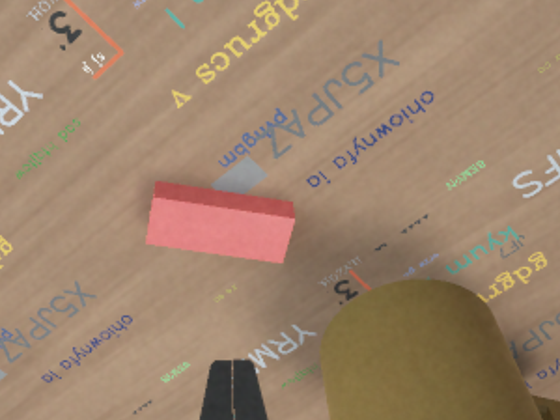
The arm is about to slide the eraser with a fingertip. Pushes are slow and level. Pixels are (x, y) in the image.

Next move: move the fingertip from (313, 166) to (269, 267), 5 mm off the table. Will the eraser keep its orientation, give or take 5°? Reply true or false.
false
